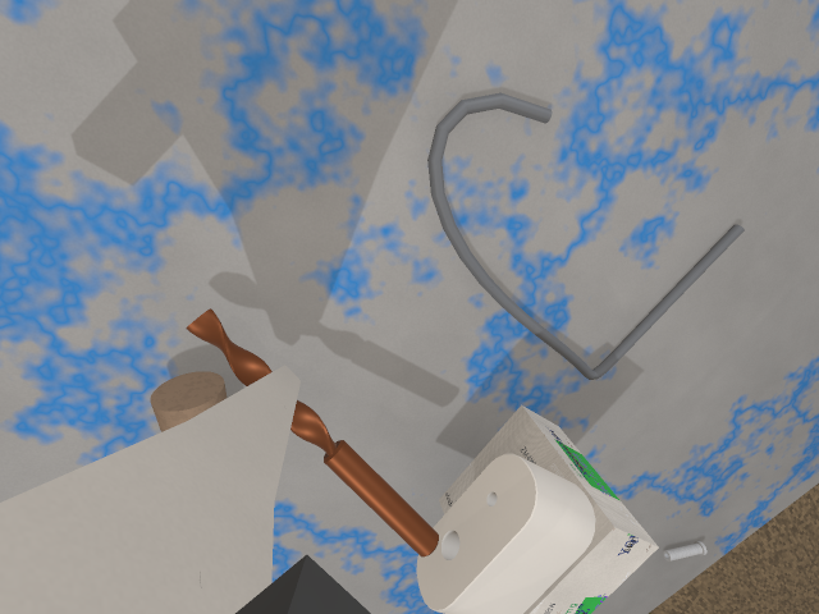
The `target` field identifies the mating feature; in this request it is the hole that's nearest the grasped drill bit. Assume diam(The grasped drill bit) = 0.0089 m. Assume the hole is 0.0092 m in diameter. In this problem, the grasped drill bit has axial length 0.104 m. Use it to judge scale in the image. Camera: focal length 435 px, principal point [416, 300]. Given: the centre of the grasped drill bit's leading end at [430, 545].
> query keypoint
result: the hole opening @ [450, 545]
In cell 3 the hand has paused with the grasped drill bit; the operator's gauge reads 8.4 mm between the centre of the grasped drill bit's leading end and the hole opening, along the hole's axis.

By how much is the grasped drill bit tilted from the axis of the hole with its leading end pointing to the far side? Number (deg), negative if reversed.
-8

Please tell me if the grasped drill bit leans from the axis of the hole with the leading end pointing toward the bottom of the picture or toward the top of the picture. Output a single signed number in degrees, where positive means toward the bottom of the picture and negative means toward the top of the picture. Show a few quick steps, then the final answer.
Leading end at [430, 545]
50 mm back along its center line: [324, 441]
If it were straight, that would be at [297, 503]
The difference has a component of 68.3 px toward the top of the picture
At about 3.69 px/mm, that's 68.3 / 3.69 = 18.5 mm
Its back end leans asin(18.5 / 50) = 22° that way, so its leading end points toward the bottom of the picture
Answer: +22

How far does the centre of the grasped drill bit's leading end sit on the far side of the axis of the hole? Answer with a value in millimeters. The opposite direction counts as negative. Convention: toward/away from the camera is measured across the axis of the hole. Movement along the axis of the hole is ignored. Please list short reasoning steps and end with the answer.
Leading end at [430, 545], hole at [450, 545]
Gap along the axis ≈ 8.4 mm
Pushed straight in, it lands at [449, 551]
Its miss has a component of 0.2 px to the near side
Scale that way ≈ 2.01 px/mm
Offset = 0.2 / 2.01 = 0.1 mm
Answer: -0.1

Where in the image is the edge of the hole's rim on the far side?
[441, 542]

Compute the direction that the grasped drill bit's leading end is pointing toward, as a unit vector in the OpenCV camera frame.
[0.67, 0.73, 0.14]

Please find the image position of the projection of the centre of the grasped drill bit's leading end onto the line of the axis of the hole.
[432, 539]

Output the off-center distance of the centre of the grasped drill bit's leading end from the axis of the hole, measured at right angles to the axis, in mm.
2.0 mm
